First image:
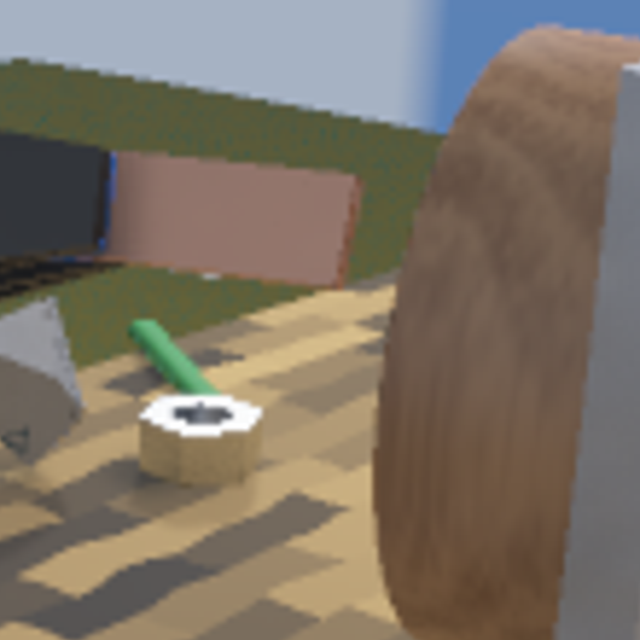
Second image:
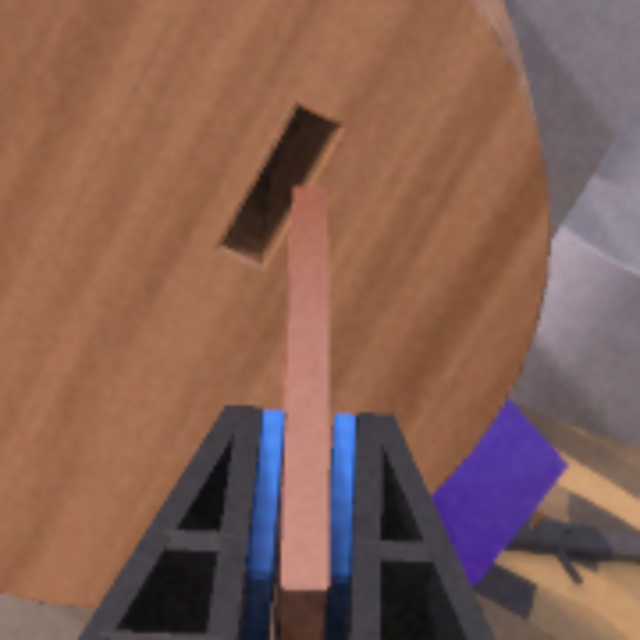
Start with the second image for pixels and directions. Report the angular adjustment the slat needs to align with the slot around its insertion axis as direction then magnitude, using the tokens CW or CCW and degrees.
CW 24
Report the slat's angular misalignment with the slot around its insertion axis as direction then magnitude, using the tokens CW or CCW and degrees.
CCW 24
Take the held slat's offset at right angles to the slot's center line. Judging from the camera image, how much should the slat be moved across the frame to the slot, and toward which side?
3 mm toward the left
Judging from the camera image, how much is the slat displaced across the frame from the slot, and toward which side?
3 mm toward the right
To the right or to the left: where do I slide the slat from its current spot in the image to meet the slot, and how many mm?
To the left, 3 mm
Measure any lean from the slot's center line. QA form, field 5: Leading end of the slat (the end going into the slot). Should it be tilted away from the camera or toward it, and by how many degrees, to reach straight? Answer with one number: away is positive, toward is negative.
3°
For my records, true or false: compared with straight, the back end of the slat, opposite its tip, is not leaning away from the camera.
False
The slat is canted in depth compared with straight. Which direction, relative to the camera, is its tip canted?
Toward the camera
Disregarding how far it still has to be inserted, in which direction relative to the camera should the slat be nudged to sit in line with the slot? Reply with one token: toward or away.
away
